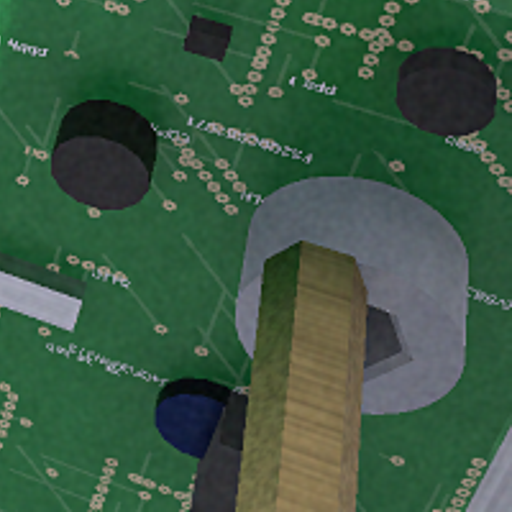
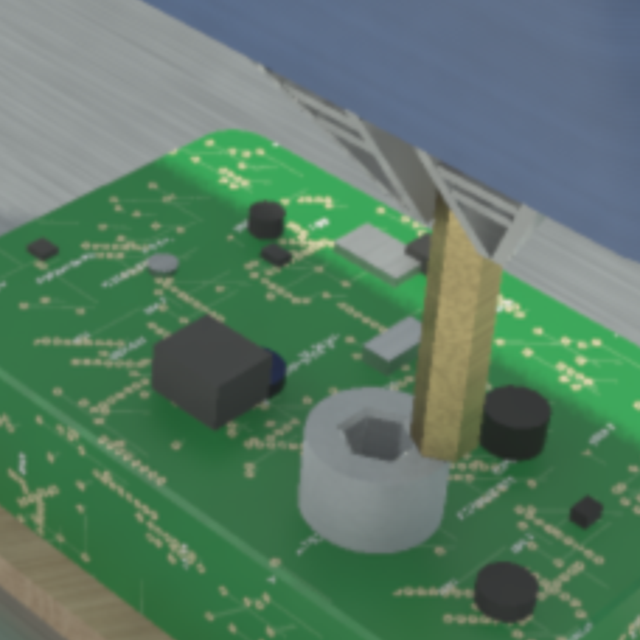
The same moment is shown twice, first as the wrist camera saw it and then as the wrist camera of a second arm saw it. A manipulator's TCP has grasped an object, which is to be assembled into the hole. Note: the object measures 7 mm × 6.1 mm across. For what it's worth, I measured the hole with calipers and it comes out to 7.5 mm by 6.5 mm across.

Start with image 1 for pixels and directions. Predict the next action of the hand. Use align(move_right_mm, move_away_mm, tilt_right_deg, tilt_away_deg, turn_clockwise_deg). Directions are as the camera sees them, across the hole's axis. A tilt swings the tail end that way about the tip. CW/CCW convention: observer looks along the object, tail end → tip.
align(2.5, 6.0, -1, -1, 0)
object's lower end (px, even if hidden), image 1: [316, 272]
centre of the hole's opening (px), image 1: [346, 337]
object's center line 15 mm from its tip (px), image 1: [302, 425]
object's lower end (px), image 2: [442, 443]
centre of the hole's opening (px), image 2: [379, 434]
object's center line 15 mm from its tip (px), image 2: [457, 327]
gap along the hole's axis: 0.2 mm
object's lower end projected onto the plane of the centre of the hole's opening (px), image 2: [442, 445]
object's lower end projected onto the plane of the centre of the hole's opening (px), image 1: [316, 270]
